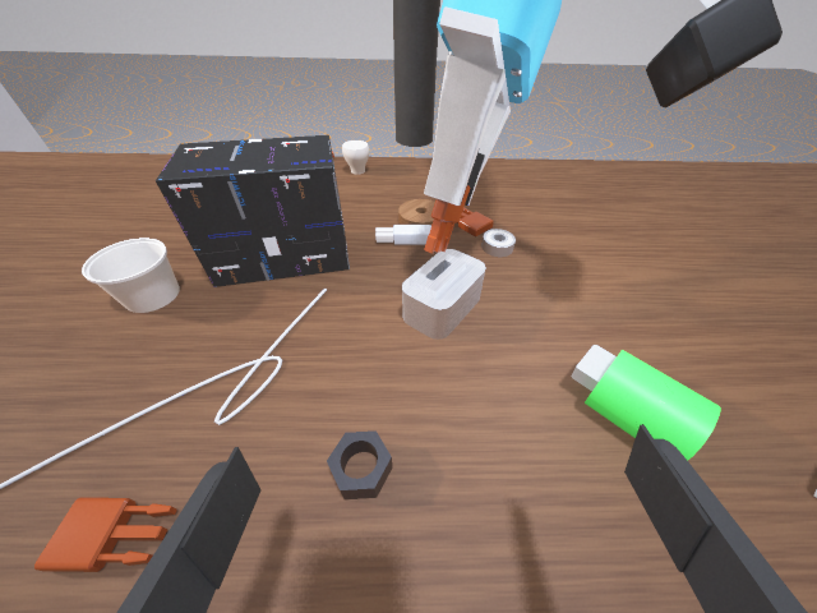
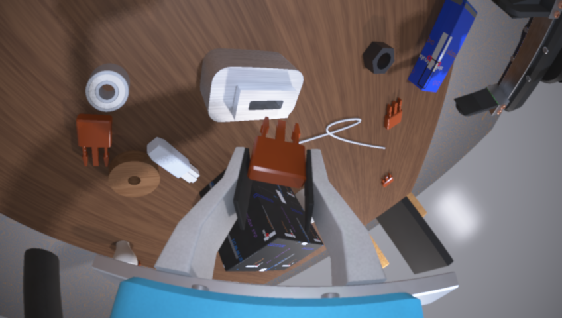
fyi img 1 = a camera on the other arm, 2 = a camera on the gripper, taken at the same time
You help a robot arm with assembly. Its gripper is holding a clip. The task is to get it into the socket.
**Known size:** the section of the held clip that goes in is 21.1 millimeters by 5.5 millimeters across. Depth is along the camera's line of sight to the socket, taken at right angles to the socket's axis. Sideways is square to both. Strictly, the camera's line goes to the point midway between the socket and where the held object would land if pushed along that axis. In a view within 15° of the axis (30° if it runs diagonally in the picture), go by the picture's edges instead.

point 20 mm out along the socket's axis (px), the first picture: (440, 244)
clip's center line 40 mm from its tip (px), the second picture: (276, 176)
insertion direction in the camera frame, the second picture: [-0.43, -0.70, 0.57]
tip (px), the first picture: (435, 251)
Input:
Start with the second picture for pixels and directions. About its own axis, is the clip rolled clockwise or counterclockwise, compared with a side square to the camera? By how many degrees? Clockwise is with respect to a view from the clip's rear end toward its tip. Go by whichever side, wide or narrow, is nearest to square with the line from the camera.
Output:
clockwise, 10°
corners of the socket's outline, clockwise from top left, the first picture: (424, 276), (444, 259), (452, 263), (433, 281)
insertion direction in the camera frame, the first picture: [-0.02, 0.71, 0.71]
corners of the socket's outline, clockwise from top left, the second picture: (249, 100), (284, 100), (281, 109), (247, 110)
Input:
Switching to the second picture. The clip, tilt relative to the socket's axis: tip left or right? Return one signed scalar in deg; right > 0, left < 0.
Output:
+21
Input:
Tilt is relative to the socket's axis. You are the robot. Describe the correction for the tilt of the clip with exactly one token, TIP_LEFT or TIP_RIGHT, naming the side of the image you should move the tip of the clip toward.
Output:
TIP_LEFT
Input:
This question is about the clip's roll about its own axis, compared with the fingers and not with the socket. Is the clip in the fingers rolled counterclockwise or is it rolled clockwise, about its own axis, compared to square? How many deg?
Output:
clockwise, 14°
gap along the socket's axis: 15.8 mm
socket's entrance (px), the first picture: (438, 270)
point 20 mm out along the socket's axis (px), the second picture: (280, 125)
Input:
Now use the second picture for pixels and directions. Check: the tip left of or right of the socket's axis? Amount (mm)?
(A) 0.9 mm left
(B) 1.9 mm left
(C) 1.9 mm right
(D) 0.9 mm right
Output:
D
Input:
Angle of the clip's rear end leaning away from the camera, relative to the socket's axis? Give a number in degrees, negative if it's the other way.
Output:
-20
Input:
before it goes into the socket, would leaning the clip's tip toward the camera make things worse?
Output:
no
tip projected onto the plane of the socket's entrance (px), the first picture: (433, 271)
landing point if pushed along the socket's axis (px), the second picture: (269, 107)
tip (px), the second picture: (281, 123)
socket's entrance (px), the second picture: (266, 105)
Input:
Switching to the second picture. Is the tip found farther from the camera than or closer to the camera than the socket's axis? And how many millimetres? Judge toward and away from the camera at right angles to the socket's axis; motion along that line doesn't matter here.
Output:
farther, 3.3 mm
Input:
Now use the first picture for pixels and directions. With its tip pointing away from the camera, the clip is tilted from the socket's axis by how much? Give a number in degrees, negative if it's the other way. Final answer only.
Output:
-25
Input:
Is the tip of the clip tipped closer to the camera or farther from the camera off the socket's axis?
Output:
closer
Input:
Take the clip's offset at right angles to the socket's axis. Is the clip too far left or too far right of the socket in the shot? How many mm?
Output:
Left, 3.1 mm
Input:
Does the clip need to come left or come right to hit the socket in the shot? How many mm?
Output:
Right, 3.1 mm
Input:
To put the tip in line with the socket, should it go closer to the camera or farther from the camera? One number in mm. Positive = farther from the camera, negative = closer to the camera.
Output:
+1.4
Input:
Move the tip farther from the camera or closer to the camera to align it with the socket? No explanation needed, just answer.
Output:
farther
